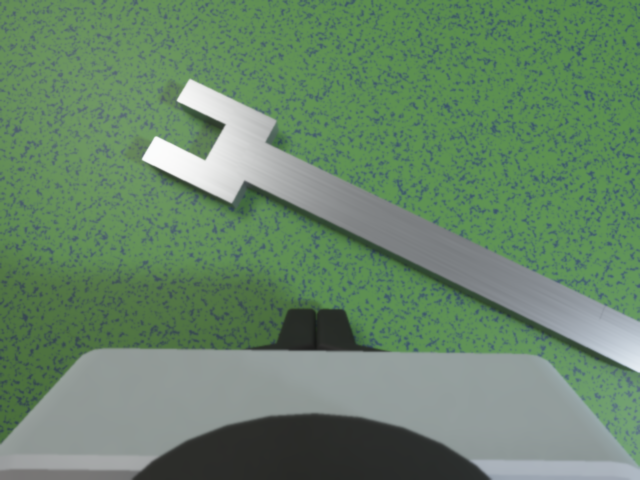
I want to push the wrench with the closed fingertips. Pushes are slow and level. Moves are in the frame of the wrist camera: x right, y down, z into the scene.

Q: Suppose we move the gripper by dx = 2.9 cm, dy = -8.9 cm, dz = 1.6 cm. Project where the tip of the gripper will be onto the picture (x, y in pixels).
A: [397, 78]

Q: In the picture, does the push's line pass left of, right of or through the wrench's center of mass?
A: Left of it

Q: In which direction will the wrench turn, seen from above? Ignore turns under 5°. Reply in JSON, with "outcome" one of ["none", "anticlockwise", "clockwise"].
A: {"outcome": "clockwise"}
